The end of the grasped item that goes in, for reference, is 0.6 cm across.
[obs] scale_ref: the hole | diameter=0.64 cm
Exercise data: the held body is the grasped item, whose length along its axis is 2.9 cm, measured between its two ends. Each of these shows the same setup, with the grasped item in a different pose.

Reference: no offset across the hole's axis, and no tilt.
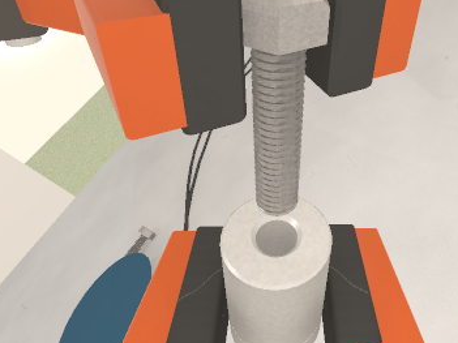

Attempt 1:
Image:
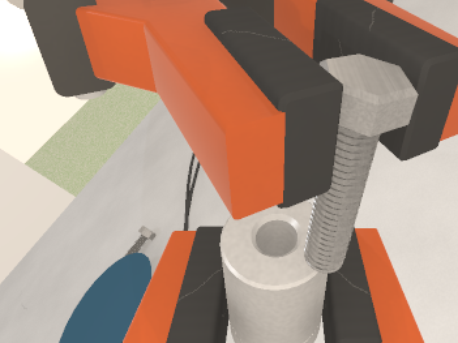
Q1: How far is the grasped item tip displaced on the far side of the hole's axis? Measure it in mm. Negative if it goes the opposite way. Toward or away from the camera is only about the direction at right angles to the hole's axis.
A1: -3.3
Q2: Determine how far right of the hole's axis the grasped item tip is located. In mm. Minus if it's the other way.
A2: 7.1
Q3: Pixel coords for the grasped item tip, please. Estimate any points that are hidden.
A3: [323, 255]
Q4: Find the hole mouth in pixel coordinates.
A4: [276, 234]
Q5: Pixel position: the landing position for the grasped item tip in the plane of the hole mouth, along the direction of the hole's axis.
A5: [323, 257]

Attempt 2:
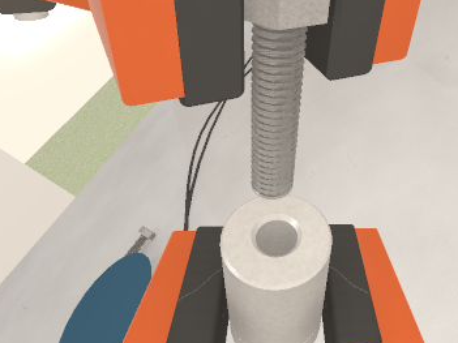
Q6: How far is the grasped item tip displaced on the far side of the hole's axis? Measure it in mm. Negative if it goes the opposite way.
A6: 1.3
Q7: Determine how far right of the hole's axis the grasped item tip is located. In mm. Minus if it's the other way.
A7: -0.7
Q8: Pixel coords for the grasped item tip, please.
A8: [272, 184]
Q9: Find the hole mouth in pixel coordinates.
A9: [276, 234]
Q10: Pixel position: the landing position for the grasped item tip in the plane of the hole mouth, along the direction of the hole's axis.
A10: [272, 227]

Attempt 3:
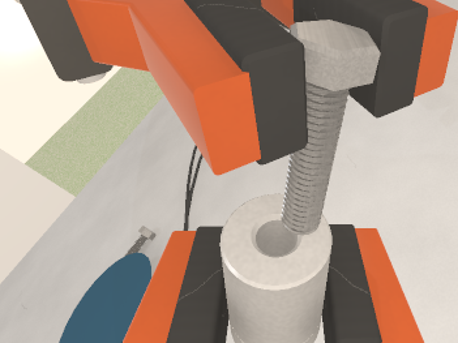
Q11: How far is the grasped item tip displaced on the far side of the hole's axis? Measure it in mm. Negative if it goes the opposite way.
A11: 0.6
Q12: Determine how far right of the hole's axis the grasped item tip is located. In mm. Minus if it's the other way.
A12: 3.5
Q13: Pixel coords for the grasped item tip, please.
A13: [300, 219]
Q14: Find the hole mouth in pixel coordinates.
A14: [276, 234]
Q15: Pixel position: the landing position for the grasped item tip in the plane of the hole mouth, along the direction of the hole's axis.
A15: [299, 231]

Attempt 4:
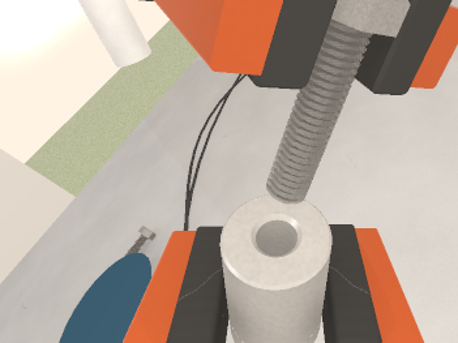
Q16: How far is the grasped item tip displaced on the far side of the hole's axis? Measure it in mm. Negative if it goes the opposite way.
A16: 0.5
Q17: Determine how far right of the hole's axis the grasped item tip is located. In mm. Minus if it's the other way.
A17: 1.2
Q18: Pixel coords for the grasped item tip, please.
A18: [285, 190]
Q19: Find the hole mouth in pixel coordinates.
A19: [276, 234]
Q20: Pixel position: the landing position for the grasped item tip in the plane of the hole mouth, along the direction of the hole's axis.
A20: [284, 231]

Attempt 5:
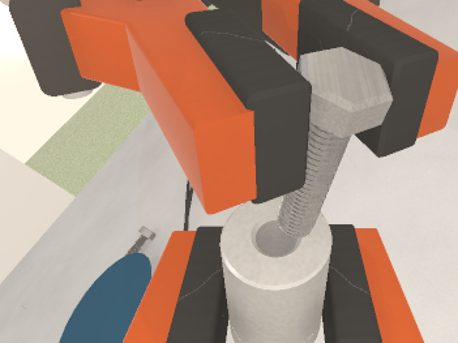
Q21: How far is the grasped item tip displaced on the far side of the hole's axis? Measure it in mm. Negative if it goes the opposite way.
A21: 1.9
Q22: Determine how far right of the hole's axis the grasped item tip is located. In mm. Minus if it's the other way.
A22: 2.8
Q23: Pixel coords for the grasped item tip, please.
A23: [295, 221]
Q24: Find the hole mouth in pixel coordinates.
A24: [276, 234]
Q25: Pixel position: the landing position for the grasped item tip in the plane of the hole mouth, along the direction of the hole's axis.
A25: [295, 224]
